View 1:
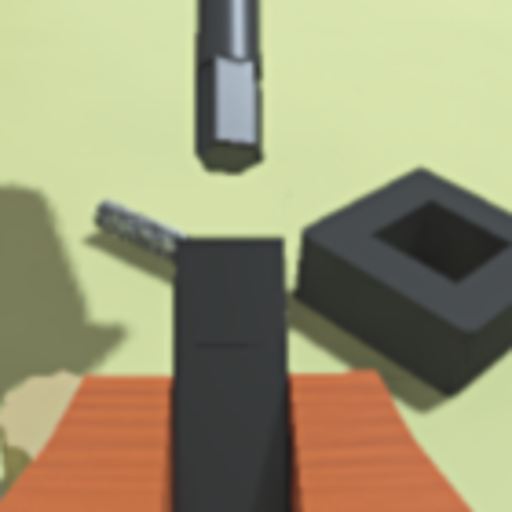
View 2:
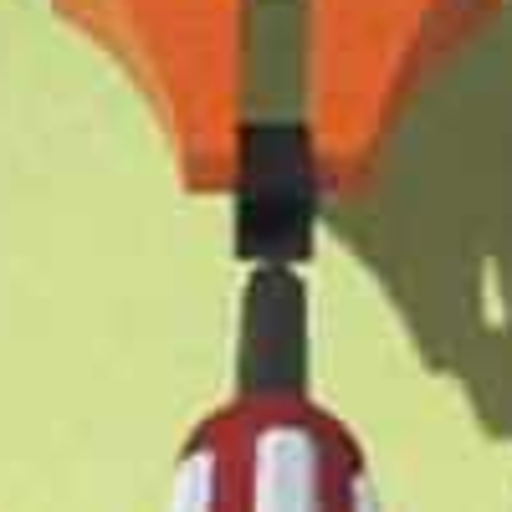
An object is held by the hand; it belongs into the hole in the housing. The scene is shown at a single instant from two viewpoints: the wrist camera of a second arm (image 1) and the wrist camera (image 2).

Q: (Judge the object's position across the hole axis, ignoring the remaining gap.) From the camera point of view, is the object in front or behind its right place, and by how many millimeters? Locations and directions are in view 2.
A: Behind, 3 mm
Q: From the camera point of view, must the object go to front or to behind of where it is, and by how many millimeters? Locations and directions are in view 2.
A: To front, 3 mm
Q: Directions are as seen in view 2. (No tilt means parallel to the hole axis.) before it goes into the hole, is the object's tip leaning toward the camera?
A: yes
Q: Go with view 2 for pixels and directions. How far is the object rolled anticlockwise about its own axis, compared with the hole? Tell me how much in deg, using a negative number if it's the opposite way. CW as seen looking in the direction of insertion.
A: -17
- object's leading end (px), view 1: [229, 160]
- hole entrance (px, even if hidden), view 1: [229, 261]
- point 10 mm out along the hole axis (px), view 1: [228, 162]
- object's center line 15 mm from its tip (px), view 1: [228, 39]
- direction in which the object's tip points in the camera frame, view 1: [0.00, 0.89, -0.45]
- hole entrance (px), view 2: [274, 220]
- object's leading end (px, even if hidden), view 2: [273, 286]
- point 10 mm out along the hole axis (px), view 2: [274, 249]
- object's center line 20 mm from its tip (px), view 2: [272, 371]
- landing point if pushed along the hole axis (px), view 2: [273, 247]
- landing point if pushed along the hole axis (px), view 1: [230, 276]
